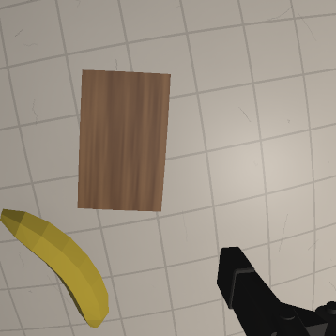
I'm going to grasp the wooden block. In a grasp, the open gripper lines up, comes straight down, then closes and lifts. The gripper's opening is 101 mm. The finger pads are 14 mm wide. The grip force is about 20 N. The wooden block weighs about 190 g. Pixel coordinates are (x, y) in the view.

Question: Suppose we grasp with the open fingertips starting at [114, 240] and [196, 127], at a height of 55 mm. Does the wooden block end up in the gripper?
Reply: No
